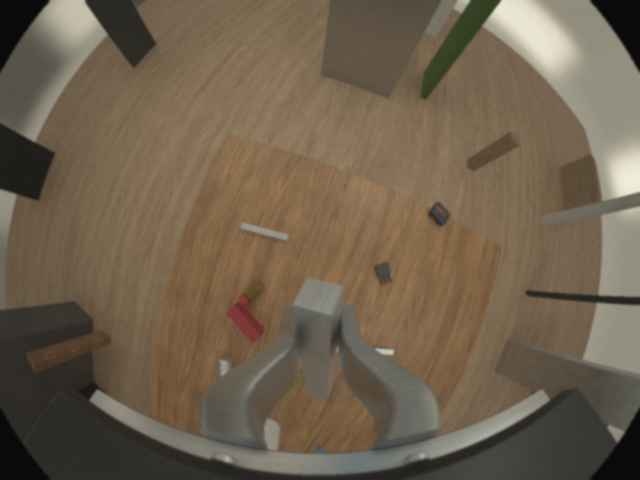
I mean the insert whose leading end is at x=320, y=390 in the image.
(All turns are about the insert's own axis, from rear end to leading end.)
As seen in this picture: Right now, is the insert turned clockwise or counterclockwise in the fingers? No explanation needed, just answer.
clockwise
